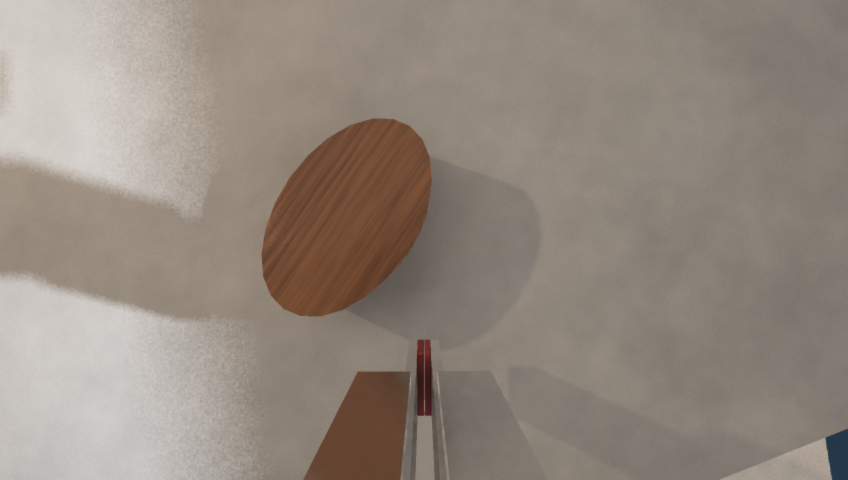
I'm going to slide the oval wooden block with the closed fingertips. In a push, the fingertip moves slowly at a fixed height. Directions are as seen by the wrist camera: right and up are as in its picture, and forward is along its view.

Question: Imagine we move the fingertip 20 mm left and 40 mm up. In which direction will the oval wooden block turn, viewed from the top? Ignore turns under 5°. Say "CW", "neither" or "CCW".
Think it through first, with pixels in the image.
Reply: The push goes from (424, 367) to (370, 258).
In the image, it goes mostly up.
The center of mass is at (355, 220). Projected to the push's height, it's at (349, 218).
The push's line passes through the center of mass.
Pushing up, through the center of mass, slides it with almost no turn.
Answer: neither
